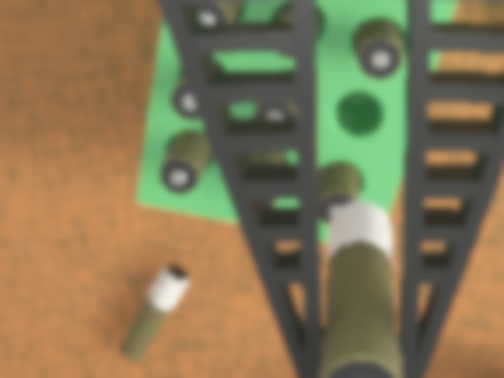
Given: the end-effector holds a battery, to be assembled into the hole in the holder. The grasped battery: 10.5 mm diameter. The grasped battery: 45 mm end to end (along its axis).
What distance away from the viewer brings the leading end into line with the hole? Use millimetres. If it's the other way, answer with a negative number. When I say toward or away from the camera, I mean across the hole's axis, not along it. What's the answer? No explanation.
4

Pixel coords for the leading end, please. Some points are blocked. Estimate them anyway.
[359, 227]

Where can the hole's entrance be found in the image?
[357, 114]

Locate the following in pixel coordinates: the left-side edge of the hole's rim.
[333, 115]

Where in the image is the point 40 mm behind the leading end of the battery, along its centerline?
[360, 370]

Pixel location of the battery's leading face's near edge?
[359, 201]

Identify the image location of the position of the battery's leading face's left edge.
[330, 227]

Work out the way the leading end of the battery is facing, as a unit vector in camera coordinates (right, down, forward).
[0.00, -0.61, 0.79]

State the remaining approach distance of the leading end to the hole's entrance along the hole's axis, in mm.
Unclear at this size: roughly 53 to 74 mm. A closer look would help.

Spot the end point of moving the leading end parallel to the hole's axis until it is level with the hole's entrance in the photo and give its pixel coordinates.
[358, 100]
